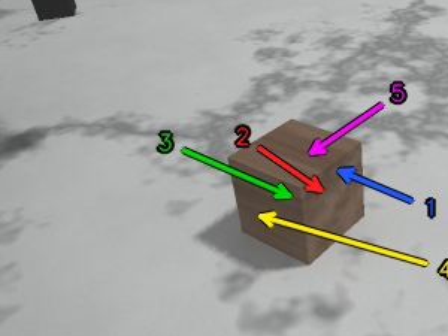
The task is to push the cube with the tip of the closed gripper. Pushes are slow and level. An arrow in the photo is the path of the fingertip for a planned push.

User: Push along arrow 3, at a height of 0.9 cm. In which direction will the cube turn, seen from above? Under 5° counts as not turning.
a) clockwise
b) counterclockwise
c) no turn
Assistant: c
